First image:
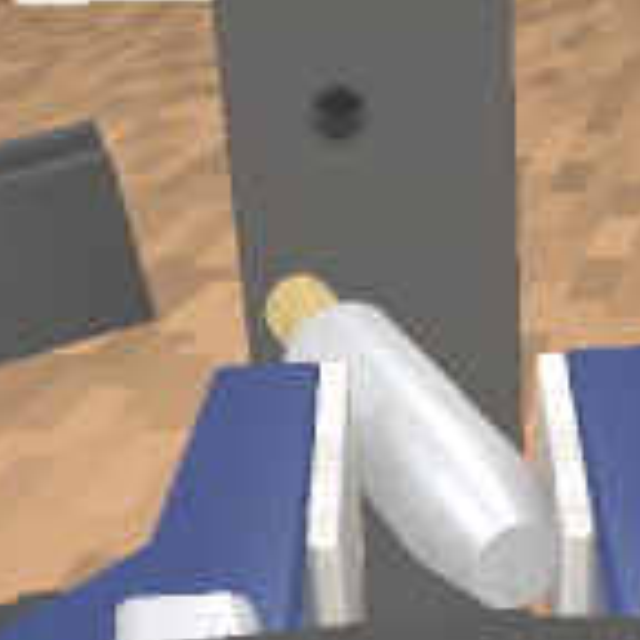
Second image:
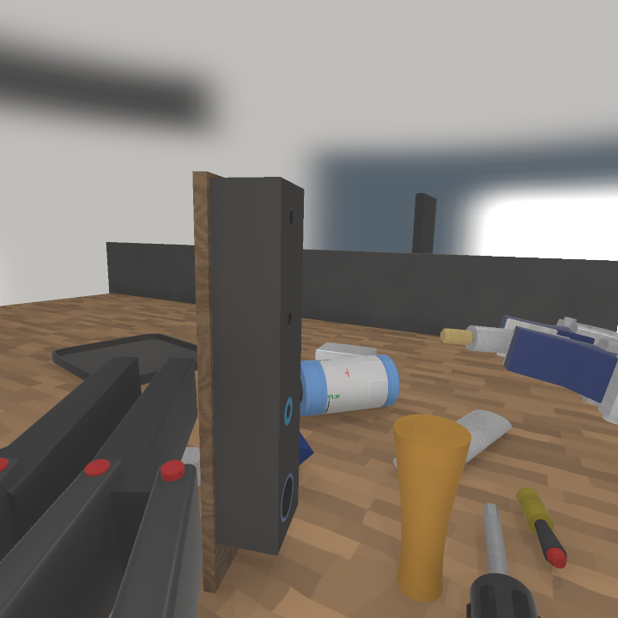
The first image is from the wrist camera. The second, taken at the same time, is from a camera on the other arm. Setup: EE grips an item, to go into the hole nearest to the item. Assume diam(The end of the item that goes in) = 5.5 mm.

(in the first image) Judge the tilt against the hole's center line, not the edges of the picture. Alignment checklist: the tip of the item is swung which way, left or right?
left
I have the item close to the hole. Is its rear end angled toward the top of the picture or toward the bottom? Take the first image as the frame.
Bottom
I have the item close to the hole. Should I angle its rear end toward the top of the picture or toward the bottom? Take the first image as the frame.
Top
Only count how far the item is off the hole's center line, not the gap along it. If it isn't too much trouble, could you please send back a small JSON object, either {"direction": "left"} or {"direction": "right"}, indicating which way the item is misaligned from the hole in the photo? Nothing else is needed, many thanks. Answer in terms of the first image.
{"direction": "left"}
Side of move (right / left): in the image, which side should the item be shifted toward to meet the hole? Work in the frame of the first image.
Right
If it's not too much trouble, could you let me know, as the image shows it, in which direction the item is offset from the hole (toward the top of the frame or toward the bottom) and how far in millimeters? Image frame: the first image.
Toward the bottom of the frame, 2 mm
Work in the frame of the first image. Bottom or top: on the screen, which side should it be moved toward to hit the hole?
top
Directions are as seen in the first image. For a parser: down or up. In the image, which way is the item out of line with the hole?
down
